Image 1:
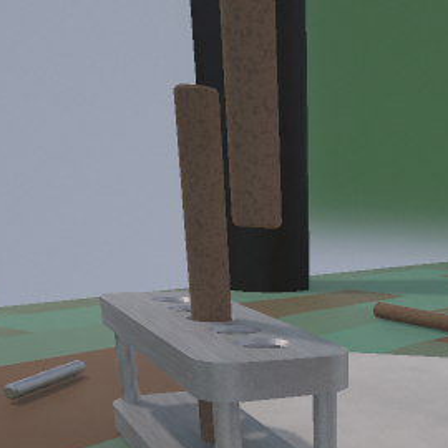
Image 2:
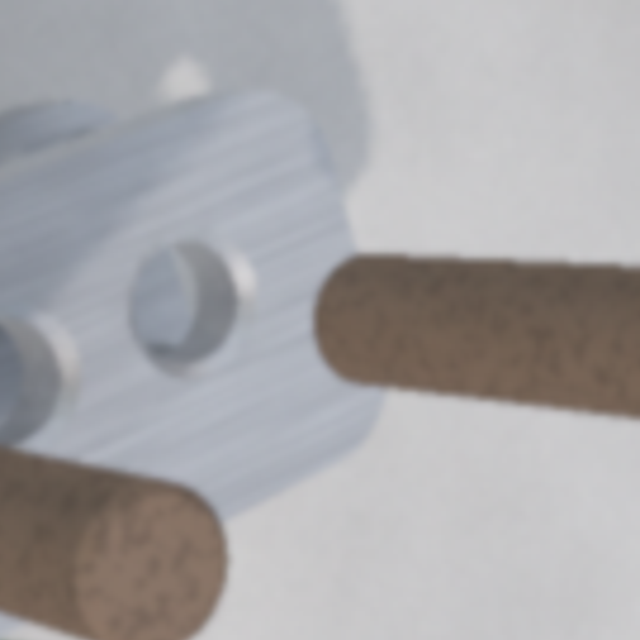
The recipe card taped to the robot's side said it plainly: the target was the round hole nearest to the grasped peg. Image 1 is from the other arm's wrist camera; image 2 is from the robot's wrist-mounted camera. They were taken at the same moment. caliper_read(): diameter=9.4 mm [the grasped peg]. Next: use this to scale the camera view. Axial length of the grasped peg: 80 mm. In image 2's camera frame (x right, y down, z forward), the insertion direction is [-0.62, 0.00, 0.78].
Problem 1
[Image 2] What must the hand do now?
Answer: It's lined up and straight, so push it straight in.
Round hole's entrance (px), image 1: x=262, y=343
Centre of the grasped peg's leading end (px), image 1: x=257, y=226
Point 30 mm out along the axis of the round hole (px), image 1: x=256, y=185
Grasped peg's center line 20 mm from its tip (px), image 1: x=252, y=110
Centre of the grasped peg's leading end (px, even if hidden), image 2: x=361, y=318
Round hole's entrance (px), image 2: x=193, y=303
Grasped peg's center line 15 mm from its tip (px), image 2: x=494, y=329
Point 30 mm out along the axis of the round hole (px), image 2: x=423, y=322
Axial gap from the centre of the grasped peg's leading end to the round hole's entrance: 22.6 mm
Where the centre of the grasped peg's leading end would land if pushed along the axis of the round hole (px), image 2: x=194, y=304
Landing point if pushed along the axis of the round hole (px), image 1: x=262, y=343

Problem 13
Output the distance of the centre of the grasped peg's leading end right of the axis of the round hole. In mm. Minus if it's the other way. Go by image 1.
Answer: -0.1
